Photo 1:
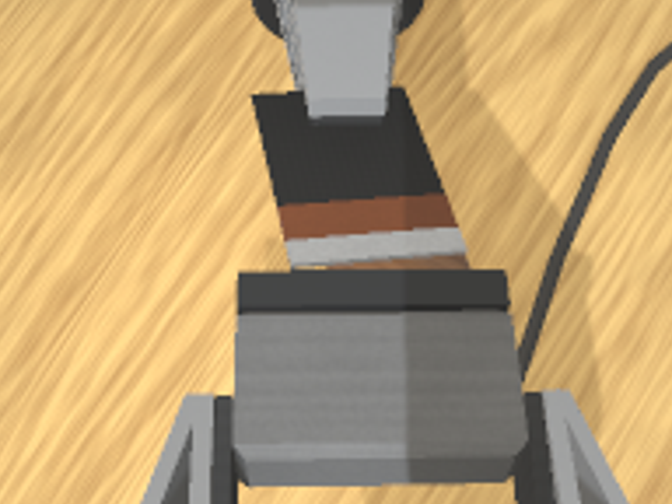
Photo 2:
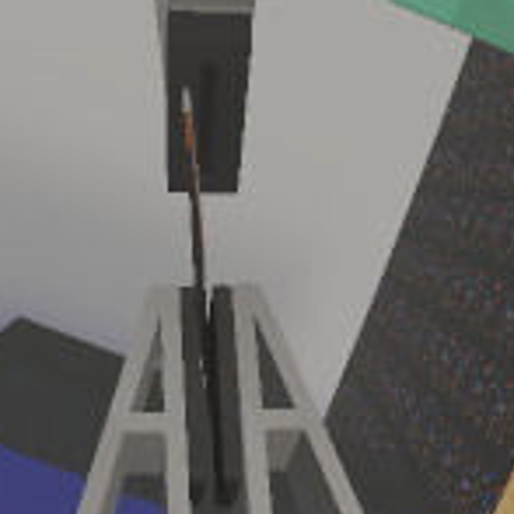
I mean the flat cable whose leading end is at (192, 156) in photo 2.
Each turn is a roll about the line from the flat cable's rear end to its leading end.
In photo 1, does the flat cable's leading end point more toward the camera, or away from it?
Toward
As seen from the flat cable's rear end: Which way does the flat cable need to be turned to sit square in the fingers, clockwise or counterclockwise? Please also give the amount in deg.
7 degrees clockwise
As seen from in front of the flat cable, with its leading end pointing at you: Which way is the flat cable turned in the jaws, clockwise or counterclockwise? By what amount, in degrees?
7 degrees clockwise
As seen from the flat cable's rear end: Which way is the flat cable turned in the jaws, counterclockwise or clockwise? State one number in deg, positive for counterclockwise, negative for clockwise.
7
